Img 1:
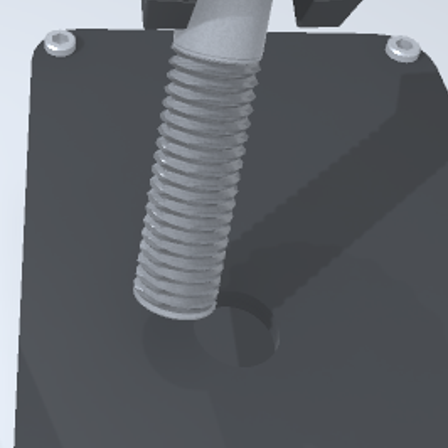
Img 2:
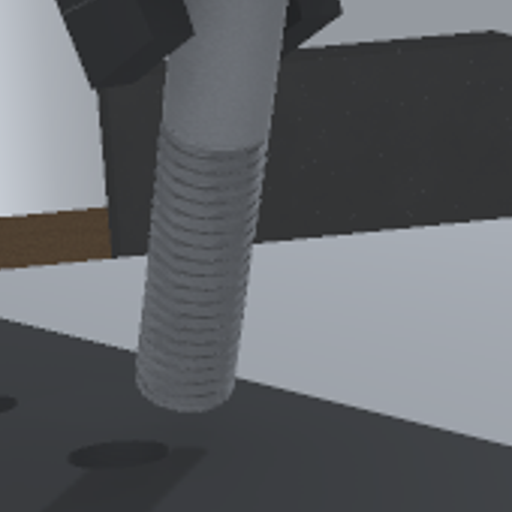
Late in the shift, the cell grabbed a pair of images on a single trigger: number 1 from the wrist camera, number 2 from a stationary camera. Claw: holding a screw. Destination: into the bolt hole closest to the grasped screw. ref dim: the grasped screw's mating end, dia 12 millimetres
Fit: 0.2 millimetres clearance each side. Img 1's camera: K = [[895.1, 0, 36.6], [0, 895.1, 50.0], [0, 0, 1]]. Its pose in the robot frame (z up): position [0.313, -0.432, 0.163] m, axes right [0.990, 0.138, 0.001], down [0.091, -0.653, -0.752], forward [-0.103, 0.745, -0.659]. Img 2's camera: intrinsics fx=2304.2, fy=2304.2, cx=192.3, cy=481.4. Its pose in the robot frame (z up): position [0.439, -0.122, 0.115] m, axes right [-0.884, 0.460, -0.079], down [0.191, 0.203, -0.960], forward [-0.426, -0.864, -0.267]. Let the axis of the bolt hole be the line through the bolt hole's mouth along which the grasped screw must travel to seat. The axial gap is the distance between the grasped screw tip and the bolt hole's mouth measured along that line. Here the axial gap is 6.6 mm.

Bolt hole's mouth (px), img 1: x=236, y=327
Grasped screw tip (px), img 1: x=173, y=299
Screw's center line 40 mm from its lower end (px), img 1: x=221, y=23
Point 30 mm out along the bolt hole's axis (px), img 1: x=272, y=194
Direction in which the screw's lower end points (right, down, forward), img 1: [-0.12, 0.96, 0.24]
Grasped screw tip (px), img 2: x=184, y=383
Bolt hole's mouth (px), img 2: x=118, y=454
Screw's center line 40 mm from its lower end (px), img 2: x=219, y=91
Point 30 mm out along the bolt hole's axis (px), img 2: x=95, y=197
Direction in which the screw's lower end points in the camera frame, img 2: [-0.10, 0.74, 0.66]
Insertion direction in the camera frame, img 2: [0.08, 0.96, 0.27]
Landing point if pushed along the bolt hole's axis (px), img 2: x=188, y=437
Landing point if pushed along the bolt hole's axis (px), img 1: x=169, y=325

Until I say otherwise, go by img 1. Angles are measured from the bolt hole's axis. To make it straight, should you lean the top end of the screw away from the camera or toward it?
toward

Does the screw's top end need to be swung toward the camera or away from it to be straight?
The top end needs to be swung toward the camera.

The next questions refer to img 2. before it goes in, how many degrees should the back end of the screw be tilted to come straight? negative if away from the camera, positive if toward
-27°

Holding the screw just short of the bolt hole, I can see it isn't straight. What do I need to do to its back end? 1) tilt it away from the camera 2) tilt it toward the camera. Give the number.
1

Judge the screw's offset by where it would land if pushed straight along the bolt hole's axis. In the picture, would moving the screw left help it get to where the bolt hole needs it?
Yes

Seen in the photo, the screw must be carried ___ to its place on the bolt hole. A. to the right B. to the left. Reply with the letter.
B
